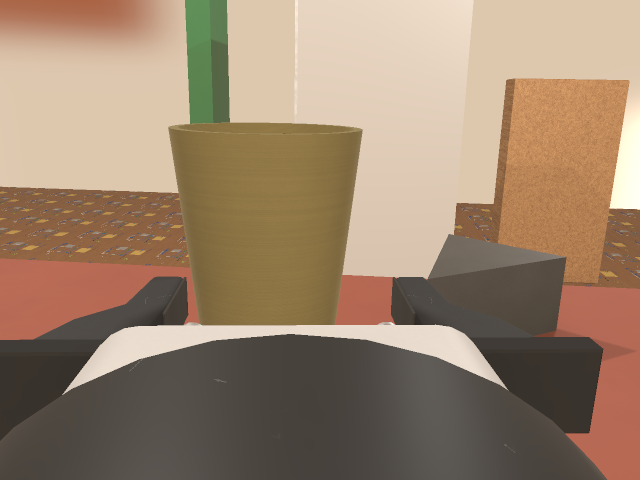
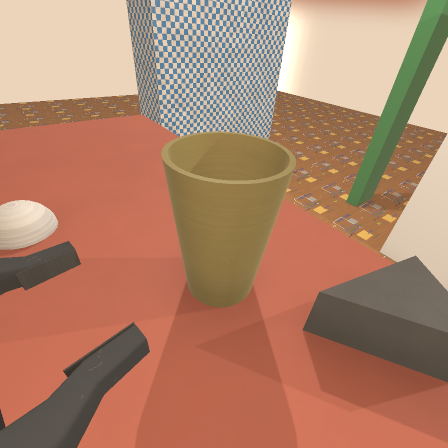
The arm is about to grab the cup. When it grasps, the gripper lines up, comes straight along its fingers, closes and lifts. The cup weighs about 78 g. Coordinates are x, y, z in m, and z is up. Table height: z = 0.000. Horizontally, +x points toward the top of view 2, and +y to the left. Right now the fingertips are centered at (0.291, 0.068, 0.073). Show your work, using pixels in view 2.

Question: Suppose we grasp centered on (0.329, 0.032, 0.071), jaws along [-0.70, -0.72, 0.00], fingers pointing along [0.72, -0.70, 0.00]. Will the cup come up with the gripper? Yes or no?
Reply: Open fingertips: (163, 218) and (225, 265)
Their height above the table: 0.071 m
Way in: clear.
Between the pads: nothing. They close 0.002 m short of it.
Answer: No
